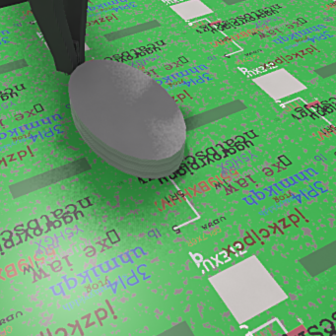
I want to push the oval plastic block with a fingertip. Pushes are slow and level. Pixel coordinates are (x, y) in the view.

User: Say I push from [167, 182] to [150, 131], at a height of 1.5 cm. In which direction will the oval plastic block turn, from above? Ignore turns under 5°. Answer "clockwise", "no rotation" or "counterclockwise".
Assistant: counterclockwise
